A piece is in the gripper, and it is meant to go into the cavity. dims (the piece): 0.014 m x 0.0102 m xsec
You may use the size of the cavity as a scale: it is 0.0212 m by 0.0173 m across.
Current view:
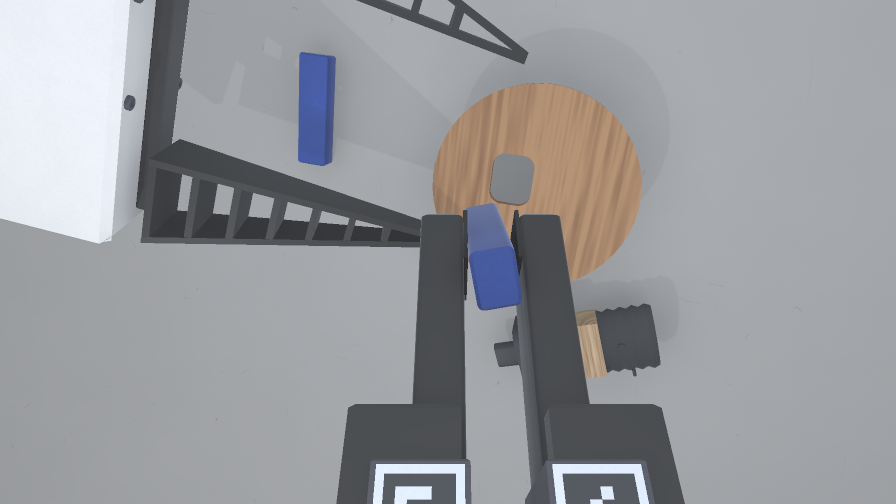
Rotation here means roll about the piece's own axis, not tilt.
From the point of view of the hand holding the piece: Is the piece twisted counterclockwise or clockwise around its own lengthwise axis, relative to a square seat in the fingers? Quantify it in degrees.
Counterclockwise, 10 deg

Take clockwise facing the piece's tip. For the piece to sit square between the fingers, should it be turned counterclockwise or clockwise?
Counterclockwise

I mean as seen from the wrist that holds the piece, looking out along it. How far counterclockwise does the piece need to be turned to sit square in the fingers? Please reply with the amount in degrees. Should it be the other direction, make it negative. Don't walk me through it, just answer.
-10

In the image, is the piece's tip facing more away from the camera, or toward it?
Away

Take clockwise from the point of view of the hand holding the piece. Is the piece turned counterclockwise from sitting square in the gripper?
Yes
